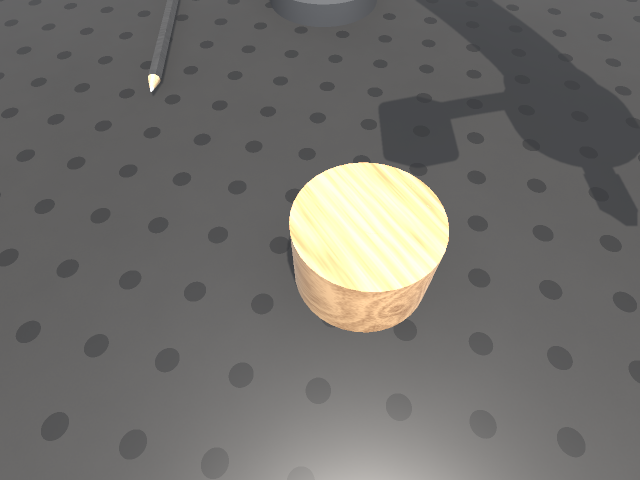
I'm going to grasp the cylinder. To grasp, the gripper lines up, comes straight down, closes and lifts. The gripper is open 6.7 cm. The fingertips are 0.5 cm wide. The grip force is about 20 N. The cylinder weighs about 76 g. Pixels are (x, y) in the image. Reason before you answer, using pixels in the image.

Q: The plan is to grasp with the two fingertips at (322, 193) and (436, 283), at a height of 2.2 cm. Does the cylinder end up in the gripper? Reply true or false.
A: Way in: clear.
The fingers overlap it by 1.8 cm from their tips.
Width at the pads: 6.2 cm
Once gripped, the pads press on it about 10° from head-on.
Weight: about 76 g
Center of mass: (364, 247), 0.7 cm horizontally from the middle of where it's gripped
The pads can hold that.
Answer: true
